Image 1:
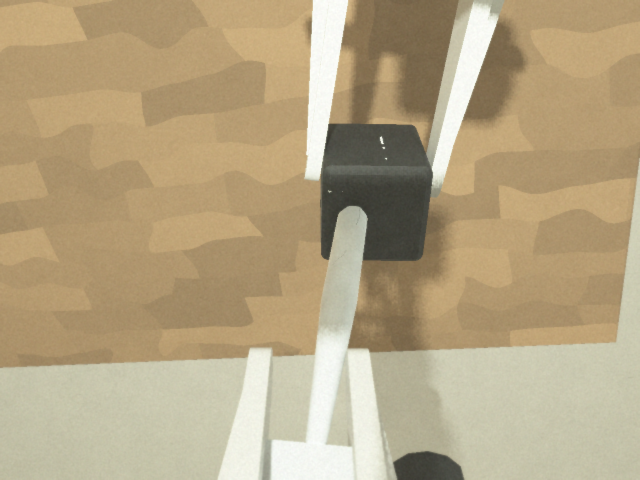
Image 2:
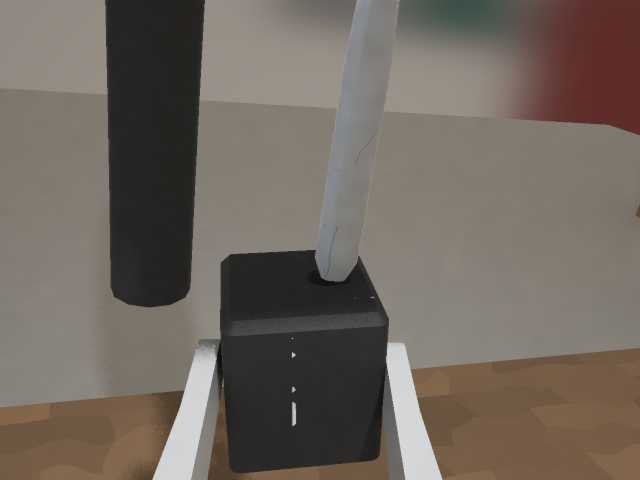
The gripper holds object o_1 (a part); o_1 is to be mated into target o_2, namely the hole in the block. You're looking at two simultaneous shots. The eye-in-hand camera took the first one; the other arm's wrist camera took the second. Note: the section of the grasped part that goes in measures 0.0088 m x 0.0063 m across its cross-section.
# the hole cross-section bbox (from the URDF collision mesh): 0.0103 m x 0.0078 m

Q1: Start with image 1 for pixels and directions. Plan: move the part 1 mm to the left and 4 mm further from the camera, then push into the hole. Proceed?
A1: Not yet. Swing the part's rear end 8 degrees to the right, pivoting on its leading end. Twist it 2 degrees clockwise, as seen from its rear end. Then make that move, and slide it straight in.
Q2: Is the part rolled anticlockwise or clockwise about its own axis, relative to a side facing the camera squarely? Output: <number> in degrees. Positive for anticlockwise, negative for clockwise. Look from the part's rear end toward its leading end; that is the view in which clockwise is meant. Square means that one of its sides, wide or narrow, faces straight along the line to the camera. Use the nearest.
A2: 8
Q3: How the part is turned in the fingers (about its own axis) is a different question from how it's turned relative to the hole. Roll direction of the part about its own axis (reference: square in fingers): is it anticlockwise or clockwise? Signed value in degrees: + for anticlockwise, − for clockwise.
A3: 3
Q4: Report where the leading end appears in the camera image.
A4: (353, 211)
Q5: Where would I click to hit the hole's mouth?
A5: (352, 220)
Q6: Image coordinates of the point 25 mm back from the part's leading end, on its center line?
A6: (345, 259)
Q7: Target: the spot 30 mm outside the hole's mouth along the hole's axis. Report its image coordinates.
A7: (358, 276)
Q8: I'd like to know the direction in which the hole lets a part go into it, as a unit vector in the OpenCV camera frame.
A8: [0.00, -0.53, 0.85]
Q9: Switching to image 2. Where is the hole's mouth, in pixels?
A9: (330, 276)
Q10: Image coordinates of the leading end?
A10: (333, 277)
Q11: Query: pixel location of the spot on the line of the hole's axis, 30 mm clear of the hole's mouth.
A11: (333, 141)
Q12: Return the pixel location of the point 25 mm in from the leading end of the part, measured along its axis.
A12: (352, 160)
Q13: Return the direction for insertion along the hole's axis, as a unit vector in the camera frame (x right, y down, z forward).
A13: [-0.01, 0.91, 0.41]
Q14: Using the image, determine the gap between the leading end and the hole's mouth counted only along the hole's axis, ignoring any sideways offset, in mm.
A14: 2
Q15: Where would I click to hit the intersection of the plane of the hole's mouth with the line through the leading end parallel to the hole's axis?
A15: (332, 286)
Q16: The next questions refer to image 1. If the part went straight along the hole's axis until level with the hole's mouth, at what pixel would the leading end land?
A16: (353, 208)
